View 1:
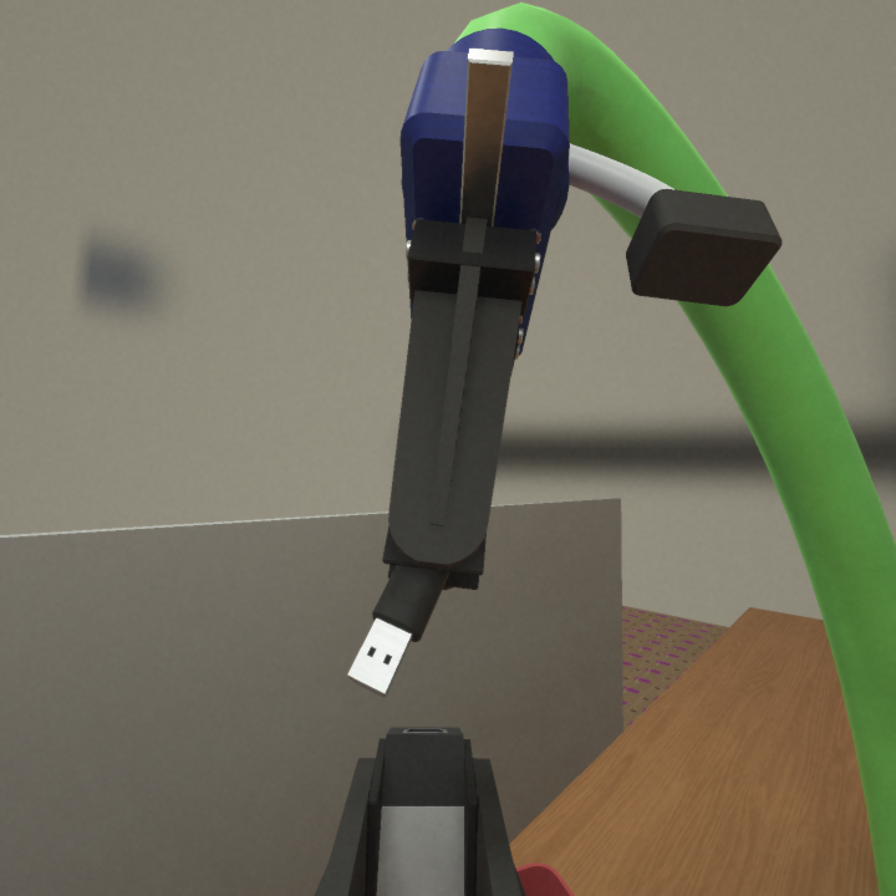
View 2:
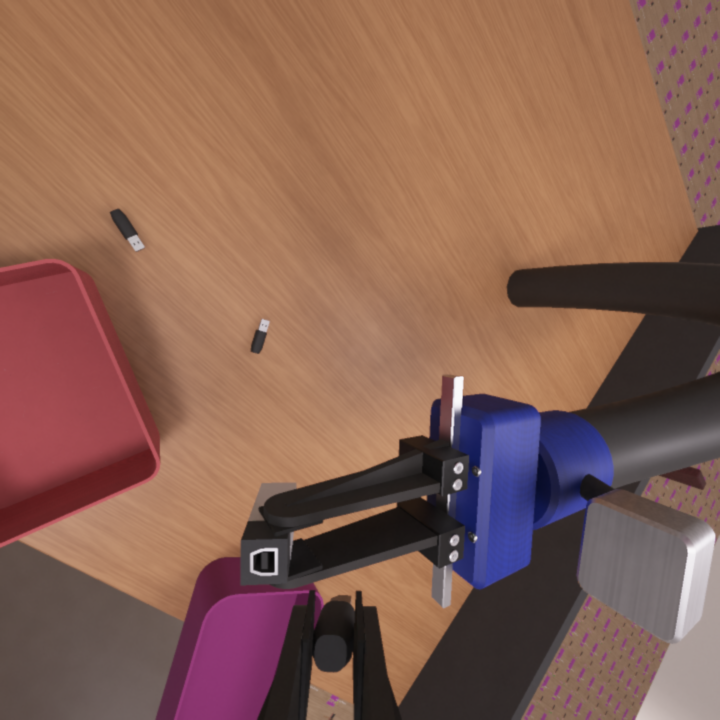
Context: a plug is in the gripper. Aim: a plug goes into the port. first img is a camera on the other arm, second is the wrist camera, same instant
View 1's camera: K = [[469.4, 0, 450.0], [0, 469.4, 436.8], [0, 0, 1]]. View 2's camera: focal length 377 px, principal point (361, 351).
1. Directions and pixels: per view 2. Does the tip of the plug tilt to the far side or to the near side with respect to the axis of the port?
Far side

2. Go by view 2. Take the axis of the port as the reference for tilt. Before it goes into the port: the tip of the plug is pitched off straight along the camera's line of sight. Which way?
Away from the lens

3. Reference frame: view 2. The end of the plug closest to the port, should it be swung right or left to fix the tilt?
It should be swung left.

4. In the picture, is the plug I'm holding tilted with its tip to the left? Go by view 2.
No

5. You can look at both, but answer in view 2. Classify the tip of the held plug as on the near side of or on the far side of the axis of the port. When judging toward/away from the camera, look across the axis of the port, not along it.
Far side

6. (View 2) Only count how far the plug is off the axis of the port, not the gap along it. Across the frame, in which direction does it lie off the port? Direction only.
right

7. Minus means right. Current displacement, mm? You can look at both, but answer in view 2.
-28.7 mm
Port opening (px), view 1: (425, 730)
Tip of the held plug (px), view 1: (367, 688)
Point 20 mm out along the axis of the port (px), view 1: (427, 640)
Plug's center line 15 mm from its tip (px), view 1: (401, 615)
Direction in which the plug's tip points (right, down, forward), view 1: [-0.39, 0.74, -0.54]
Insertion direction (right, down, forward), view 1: [-0.01, 0.89, -0.45]
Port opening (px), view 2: (264, 562)
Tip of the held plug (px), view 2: (340, 607)
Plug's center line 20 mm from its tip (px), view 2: (335, 630)
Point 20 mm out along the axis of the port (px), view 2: (254, 603)
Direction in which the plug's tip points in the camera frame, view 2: [0.02, 0.31, 0.95]
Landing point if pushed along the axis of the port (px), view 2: (339, 588)
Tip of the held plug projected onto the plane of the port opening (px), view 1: (362, 745)

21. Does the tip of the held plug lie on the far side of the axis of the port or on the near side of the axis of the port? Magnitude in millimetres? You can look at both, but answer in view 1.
27.5 mm to the near side

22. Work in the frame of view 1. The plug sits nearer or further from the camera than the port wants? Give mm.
Nearer, 27.5 mm.
